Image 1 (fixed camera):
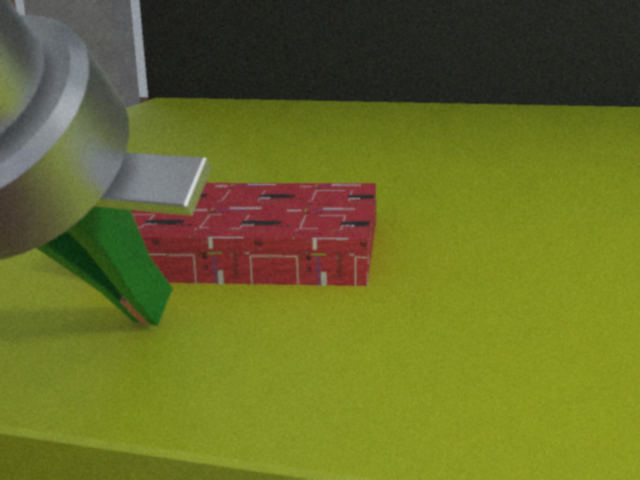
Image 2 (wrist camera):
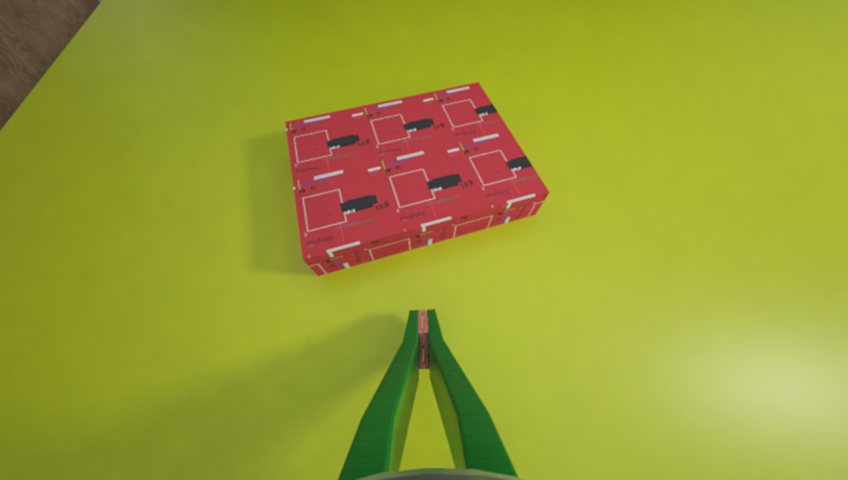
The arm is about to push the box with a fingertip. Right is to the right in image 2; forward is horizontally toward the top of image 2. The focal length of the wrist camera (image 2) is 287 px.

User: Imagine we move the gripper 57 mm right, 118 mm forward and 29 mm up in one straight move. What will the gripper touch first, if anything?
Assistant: The box

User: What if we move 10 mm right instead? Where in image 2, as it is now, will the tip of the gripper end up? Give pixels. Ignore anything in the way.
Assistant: (441, 326)
